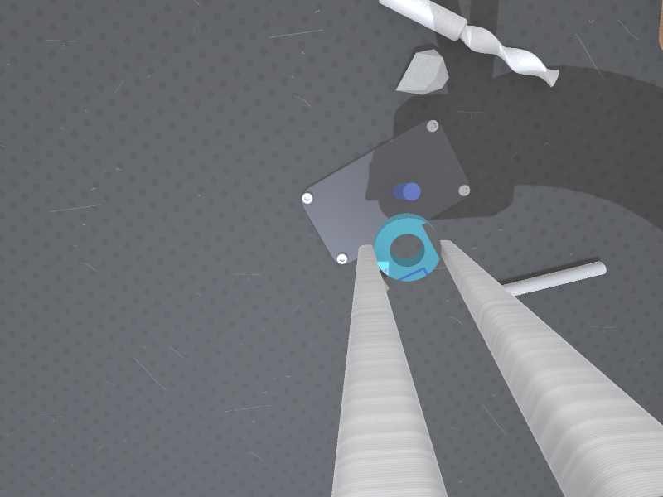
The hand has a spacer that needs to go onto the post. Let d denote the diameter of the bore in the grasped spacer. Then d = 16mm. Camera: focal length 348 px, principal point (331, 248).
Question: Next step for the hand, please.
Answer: Swing the spacer's rear end 9° right and 7° up in the image, pivoting on its leading end. Shift the spacer 5.7 mm right and 25.3 mm up in the image. Then guide it straight on.
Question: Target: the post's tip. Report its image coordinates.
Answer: (411, 191)
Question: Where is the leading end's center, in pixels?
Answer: (405, 243)
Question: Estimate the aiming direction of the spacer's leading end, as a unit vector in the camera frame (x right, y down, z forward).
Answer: [0.14, -0.28, 0.95]
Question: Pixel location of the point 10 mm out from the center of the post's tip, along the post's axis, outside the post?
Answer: (416, 191)
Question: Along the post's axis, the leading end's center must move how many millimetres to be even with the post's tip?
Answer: Hard to tell when looking along the axis: roughly 5 to 25 mm. A look from the side would help.
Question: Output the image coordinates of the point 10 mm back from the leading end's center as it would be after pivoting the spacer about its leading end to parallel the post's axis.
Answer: (410, 247)
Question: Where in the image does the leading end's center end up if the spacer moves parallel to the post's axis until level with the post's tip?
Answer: (399, 239)
